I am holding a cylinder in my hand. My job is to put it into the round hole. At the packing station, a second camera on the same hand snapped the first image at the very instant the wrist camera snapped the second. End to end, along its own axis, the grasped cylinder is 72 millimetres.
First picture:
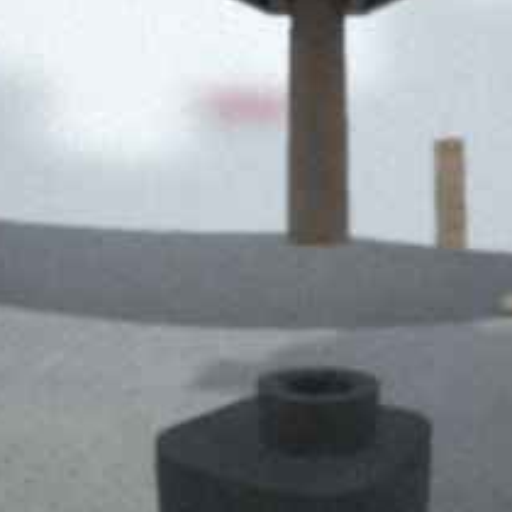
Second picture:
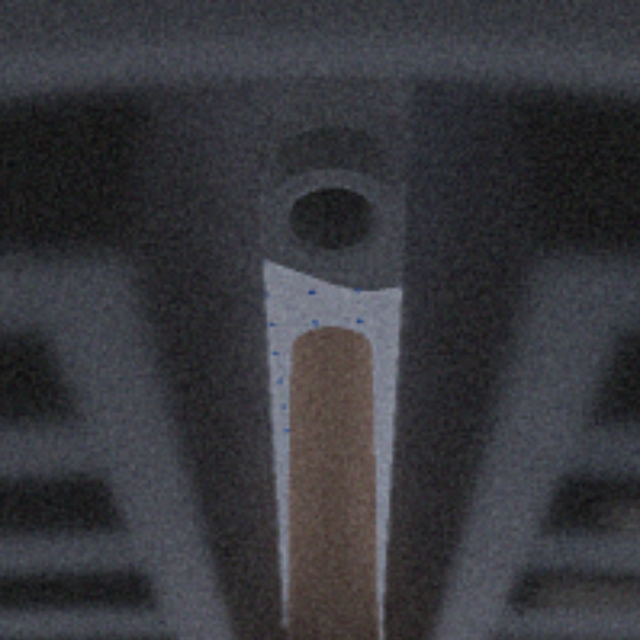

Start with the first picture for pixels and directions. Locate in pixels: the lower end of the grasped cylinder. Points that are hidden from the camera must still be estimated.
[318, 245]
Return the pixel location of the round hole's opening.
[317, 382]
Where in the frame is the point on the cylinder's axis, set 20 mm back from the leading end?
[317, 110]
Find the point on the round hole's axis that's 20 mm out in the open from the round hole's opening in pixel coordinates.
[317, 249]
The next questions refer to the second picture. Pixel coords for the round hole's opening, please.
[332, 223]
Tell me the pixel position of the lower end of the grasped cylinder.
[331, 350]
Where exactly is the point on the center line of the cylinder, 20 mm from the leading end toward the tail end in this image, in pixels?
[332, 508]
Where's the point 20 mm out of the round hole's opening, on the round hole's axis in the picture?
[332, 341]
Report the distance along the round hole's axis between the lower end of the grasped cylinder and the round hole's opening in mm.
20.4 mm
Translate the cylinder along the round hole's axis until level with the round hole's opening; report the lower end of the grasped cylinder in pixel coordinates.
[331, 229]
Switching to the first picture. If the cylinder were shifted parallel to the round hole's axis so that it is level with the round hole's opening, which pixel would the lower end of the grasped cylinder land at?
[318, 380]
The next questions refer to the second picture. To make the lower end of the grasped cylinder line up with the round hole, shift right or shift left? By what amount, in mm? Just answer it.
0.1 mm right
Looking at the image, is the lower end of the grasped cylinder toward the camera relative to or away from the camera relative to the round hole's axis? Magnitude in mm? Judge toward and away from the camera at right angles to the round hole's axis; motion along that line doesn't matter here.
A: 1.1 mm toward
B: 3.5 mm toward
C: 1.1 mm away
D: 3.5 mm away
C
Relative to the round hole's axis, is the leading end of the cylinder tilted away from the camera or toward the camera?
toward
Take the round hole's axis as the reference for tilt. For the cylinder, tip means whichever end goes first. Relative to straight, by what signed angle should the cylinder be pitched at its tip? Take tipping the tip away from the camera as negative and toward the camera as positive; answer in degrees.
-6°
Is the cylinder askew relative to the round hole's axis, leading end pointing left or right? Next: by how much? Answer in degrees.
0°
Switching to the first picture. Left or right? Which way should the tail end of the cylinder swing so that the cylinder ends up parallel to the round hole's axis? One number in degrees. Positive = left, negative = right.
0
